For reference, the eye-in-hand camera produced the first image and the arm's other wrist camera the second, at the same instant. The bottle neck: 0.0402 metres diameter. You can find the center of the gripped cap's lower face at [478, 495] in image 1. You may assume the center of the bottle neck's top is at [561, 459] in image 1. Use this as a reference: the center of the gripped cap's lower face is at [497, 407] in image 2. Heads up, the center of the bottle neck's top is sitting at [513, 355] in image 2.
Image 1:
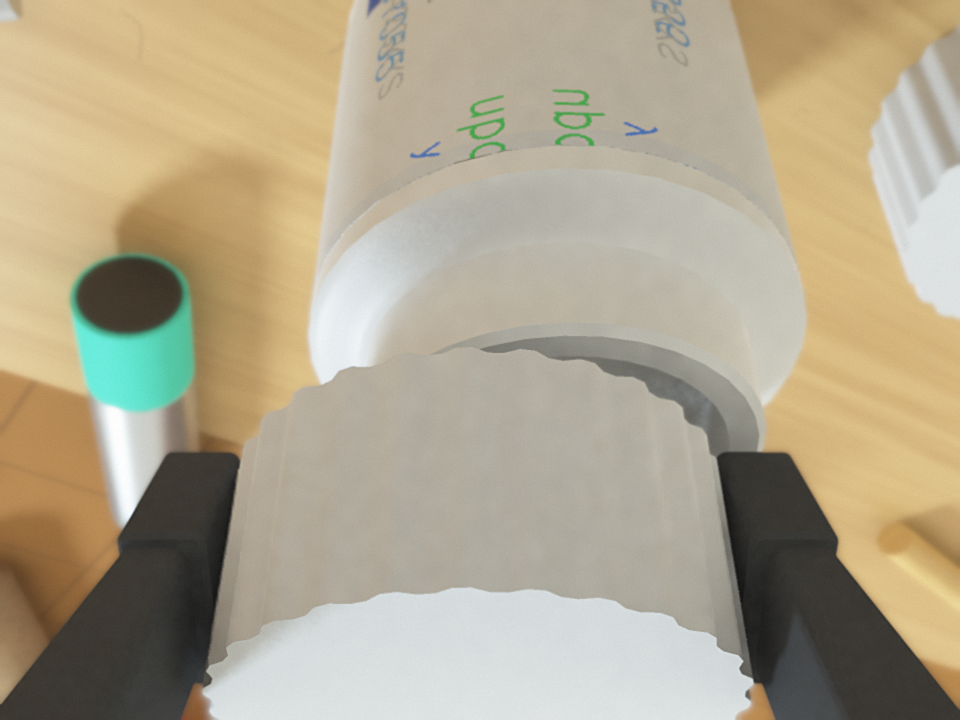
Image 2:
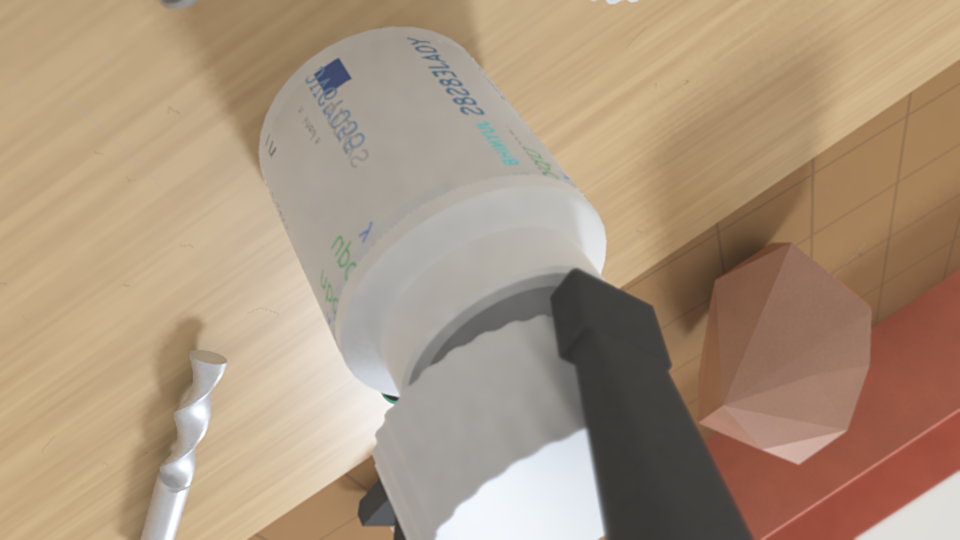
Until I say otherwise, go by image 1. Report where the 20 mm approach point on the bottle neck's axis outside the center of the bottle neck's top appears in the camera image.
[572, 651]

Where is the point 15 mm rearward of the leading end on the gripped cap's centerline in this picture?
[478, 643]

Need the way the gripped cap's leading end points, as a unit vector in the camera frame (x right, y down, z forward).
[0.00, -0.78, 0.62]

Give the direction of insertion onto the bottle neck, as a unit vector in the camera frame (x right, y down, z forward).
[0.00, -0.78, 0.62]

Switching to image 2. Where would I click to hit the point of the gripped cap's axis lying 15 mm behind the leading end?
[538, 480]

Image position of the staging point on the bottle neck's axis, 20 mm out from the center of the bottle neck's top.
[570, 450]

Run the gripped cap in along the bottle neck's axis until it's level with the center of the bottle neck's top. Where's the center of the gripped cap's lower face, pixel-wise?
[486, 388]

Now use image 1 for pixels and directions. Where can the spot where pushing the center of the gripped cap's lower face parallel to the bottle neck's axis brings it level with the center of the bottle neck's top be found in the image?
[477, 456]

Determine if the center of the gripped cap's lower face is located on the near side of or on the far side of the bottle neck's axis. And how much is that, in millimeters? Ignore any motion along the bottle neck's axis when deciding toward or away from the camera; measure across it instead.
0.9 mm to the near side

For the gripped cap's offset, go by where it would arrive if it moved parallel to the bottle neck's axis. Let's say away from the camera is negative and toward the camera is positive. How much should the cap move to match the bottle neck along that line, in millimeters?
-0.9 mm
